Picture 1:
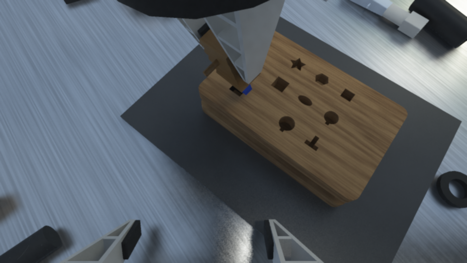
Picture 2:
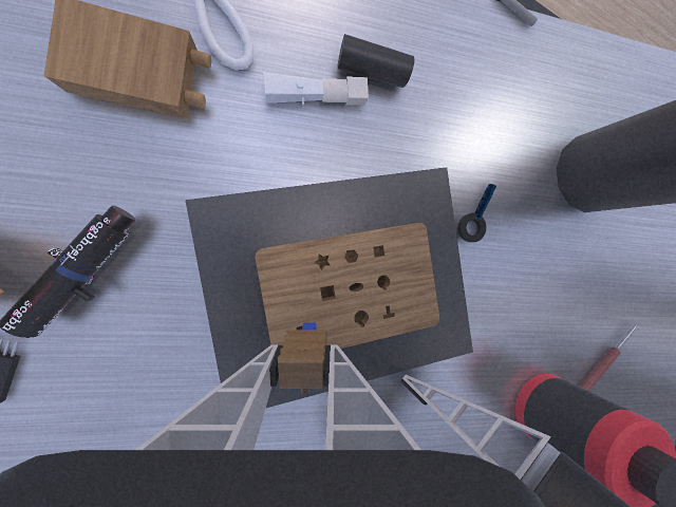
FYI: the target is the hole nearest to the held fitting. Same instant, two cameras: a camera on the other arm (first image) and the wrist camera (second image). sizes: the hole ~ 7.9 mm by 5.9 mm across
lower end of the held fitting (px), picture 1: (245, 89)
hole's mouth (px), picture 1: (237, 89)
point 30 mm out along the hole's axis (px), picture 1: (239, 54)
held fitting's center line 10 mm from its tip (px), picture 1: (240, 79)
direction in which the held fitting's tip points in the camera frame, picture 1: [0.27, 0.38, 0.88]
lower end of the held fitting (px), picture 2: (310, 326)
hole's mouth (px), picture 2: (303, 330)
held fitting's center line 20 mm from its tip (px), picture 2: (306, 346)
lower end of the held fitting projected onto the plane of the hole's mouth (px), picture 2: (309, 325)
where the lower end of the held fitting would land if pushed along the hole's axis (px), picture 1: (244, 90)
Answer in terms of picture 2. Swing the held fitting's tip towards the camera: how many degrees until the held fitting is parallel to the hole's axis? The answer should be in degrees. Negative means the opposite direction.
-9
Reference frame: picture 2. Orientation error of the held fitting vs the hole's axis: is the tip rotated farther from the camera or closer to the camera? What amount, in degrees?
9° closer
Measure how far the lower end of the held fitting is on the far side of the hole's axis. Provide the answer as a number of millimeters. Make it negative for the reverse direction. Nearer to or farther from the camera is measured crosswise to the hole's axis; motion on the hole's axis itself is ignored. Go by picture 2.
-2
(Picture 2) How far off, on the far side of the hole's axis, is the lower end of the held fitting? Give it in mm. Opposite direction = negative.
-2
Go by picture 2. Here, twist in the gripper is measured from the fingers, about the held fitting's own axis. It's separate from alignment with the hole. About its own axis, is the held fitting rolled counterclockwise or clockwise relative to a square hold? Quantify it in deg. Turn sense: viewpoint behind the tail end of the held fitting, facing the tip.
0°
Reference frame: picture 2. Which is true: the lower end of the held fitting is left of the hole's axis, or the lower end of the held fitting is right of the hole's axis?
right
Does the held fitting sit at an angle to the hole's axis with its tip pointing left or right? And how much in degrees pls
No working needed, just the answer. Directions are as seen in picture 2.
14° right
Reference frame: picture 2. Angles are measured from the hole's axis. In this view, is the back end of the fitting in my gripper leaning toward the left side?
Yes
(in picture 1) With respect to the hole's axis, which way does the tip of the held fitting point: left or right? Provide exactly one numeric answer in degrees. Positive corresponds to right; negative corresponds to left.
+17
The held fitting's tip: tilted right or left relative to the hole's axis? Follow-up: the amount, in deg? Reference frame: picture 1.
17° right
